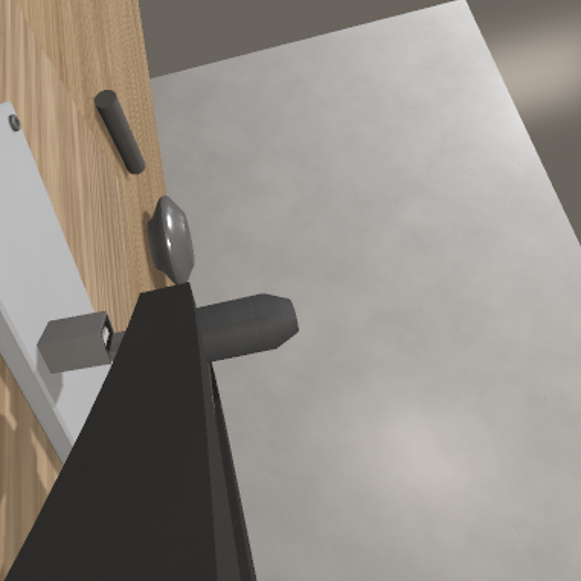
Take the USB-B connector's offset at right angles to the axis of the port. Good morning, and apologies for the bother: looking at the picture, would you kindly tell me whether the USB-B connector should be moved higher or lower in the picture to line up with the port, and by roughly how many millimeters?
Higher, by 4.7 mm
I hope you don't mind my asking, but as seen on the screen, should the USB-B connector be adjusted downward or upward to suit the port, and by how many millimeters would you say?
Upward, 4.7 mm
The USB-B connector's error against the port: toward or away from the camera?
Toward
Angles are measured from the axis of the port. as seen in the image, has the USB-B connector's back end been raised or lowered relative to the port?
it's been raised.
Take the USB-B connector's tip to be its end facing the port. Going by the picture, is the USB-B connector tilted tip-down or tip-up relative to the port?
tip-down
